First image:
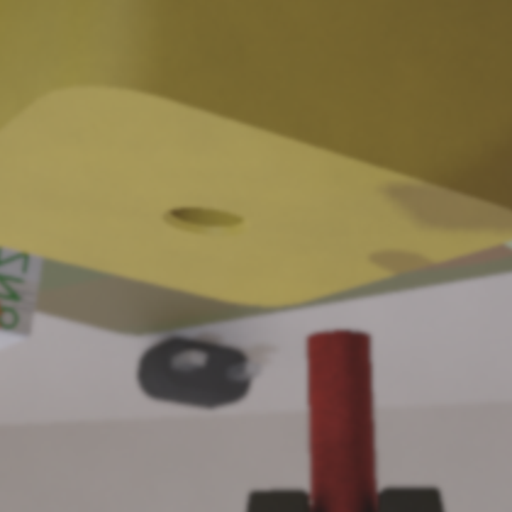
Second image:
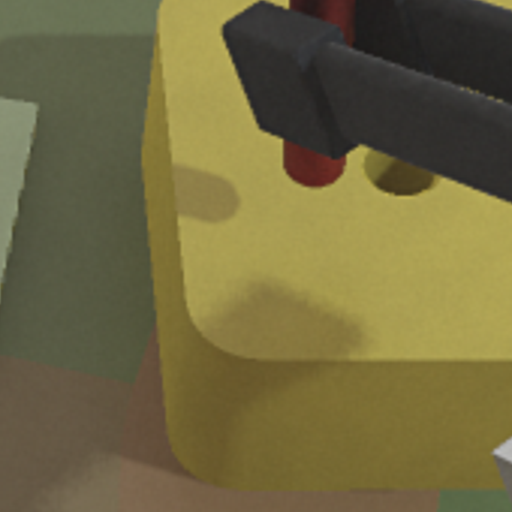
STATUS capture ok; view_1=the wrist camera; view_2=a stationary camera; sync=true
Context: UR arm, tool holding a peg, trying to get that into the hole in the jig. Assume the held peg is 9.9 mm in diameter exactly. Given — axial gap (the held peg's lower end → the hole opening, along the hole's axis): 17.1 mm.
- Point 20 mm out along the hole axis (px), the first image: [191, 344]
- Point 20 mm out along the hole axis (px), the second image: [416, 84]
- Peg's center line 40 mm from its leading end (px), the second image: [321, 7]
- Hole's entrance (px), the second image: [400, 163]
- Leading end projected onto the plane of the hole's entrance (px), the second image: [302, 229]
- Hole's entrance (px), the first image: [206, 222]

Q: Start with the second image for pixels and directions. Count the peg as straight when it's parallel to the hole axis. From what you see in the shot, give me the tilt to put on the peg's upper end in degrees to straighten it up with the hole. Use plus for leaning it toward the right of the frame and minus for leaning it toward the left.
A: 4°
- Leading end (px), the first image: [338, 337]
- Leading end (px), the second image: [314, 162]

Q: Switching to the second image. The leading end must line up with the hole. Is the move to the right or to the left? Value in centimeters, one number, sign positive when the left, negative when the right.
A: -1.4

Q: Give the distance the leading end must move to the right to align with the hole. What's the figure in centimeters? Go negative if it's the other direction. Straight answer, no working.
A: +1.4

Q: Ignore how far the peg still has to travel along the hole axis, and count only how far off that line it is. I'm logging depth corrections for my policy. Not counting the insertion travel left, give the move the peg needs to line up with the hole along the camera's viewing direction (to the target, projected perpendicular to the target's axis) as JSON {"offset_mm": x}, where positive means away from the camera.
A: {"offset_mm": 18}
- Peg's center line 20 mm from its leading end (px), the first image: [343, 469]
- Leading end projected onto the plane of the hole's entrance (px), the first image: [347, 230]

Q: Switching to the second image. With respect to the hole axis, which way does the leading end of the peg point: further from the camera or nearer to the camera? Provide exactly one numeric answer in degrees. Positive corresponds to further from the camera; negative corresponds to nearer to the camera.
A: +5

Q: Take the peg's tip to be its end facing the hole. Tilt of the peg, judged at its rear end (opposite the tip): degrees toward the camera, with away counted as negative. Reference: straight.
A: 5°
